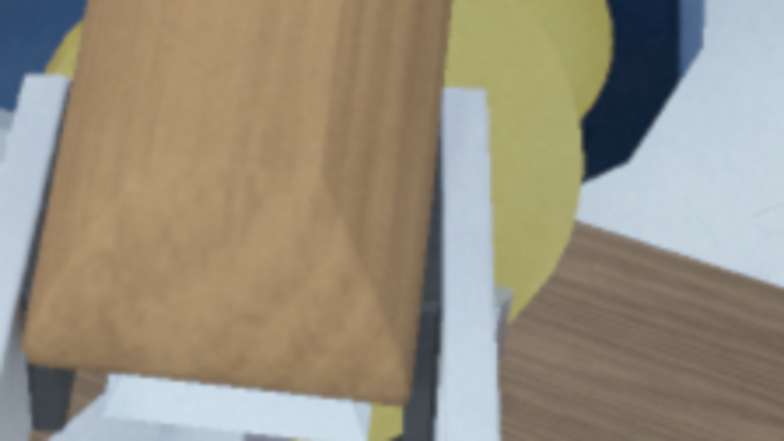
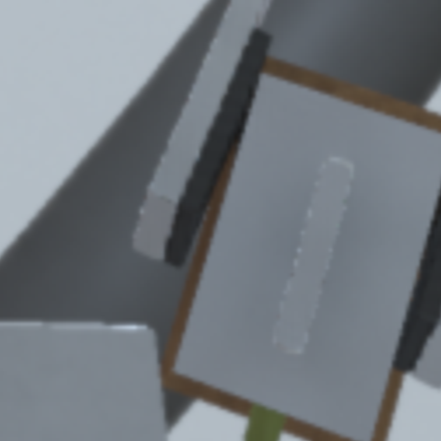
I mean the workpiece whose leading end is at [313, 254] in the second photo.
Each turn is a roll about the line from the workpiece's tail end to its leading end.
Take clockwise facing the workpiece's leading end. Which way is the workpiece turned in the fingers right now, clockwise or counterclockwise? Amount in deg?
4.7° counterclockwise
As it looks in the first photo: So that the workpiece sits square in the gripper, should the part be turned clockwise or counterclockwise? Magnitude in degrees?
4.7° counterclockwise
